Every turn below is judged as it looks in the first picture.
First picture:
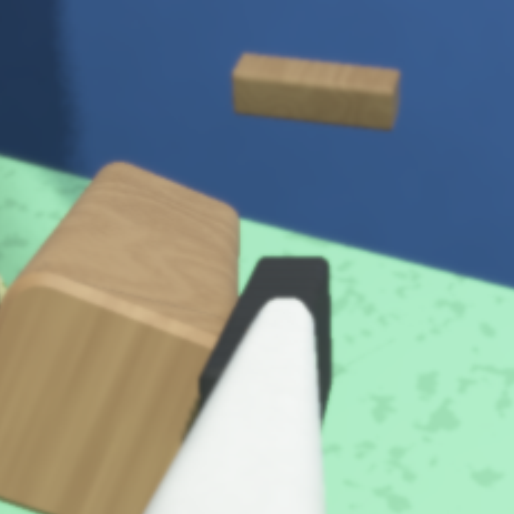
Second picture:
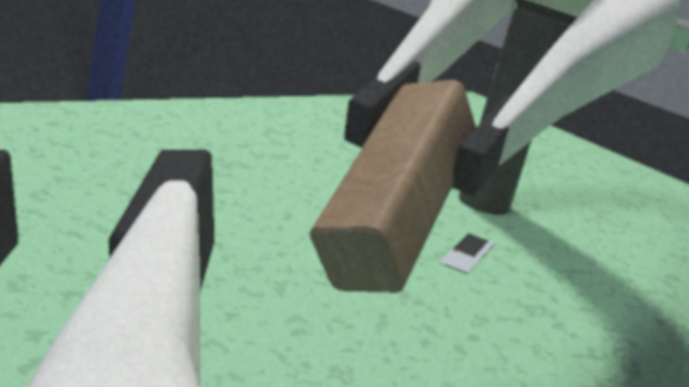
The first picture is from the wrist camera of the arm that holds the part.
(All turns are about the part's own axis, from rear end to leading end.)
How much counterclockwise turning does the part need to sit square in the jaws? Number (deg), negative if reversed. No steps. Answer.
25
